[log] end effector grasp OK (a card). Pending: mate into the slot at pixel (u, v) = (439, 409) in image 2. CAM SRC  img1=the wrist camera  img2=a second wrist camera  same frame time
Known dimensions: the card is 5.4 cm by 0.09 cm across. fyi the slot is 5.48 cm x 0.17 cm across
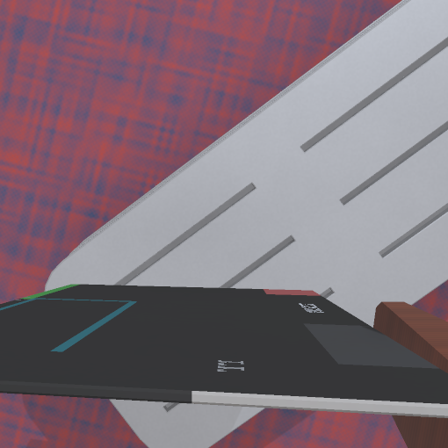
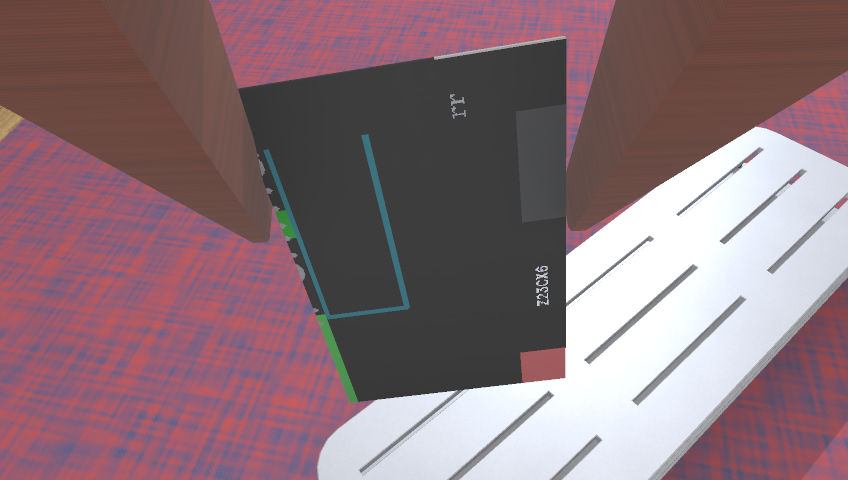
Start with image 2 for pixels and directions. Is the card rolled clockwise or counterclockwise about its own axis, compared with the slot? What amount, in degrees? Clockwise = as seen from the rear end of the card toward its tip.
Clockwise, 37°
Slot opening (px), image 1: (169, 248)
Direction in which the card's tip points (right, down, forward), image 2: [0.16, 0.76, 0.63]
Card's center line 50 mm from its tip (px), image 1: (161, 321)
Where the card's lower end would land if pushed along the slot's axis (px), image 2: (456, 426)
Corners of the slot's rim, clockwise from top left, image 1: (87, 304), (250, 184), (253, 189), (91, 310)
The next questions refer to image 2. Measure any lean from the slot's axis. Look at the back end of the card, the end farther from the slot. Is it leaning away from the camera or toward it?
Away
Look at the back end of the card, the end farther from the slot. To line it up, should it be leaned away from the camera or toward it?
Toward it
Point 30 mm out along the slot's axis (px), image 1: (168, 272)
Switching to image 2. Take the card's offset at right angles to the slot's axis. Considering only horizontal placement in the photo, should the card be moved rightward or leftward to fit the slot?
It should be moved leftward.
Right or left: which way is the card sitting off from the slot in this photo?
right
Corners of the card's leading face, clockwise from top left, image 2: (355, 399), (559, 376), (559, 379), (355, 402)
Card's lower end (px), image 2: (456, 389)
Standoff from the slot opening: 21.9 mm
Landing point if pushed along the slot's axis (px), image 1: (186, 269)
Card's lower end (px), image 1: (188, 289)
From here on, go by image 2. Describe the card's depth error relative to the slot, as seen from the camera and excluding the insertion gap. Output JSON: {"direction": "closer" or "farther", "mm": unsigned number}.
{"direction": "closer", "mm": 5.3}
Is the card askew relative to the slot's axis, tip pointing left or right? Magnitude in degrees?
Right, 6°
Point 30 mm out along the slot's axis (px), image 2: (436, 354)
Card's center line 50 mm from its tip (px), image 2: (426, 237)
